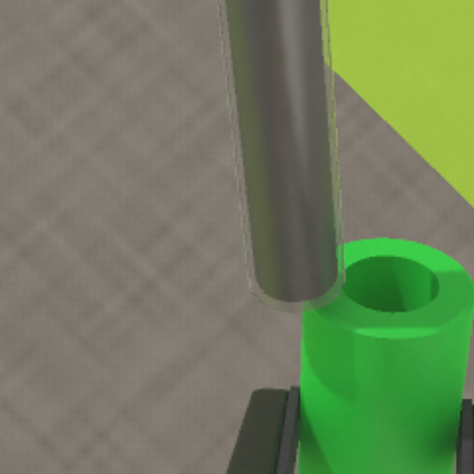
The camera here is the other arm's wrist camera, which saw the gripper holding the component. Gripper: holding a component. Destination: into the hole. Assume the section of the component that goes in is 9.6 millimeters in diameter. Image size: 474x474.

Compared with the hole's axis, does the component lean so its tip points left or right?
right

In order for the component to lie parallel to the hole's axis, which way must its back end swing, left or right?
right

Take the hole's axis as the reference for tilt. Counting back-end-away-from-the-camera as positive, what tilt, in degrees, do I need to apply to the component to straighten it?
-3 degrees

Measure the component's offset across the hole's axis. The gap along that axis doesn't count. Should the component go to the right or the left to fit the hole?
It should go to the right.

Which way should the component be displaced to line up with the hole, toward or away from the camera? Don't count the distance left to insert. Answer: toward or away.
away

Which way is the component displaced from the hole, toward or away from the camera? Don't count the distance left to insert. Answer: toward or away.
toward

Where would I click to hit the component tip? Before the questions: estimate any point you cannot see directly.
[298, 289]

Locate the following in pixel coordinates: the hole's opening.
[390, 283]

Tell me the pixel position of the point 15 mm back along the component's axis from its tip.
[286, 152]

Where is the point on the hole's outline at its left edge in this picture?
[340, 280]

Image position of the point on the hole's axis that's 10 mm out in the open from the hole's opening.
[396, 199]

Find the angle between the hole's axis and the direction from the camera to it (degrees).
55

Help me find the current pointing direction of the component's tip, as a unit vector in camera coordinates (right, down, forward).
[0.02, 0.83, 0.56]

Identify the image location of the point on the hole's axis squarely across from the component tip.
[390, 273]

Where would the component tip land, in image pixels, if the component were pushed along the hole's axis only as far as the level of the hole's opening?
[297, 299]
